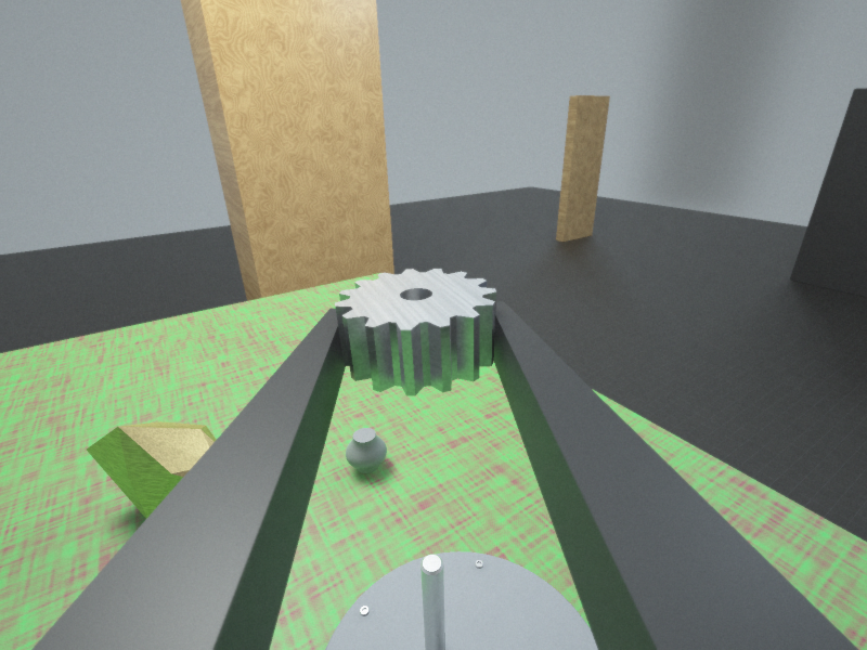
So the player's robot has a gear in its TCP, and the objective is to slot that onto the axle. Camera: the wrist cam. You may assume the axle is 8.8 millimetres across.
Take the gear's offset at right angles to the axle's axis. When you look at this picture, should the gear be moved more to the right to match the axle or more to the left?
right
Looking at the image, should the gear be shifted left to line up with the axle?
No
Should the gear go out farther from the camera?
No
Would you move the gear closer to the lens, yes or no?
Yes
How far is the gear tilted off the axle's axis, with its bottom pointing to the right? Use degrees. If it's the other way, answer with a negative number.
1.0
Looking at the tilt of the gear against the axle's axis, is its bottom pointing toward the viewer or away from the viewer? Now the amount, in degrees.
0.8° away
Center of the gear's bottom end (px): (419, 352)
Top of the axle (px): (431, 562)
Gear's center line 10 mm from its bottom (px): (417, 321)
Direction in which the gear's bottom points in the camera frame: [0.04, 0.90, 0.44]
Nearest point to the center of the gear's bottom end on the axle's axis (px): (423, 353)
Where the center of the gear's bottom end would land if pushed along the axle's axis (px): (429, 560)
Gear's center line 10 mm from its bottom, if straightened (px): (418, 321)
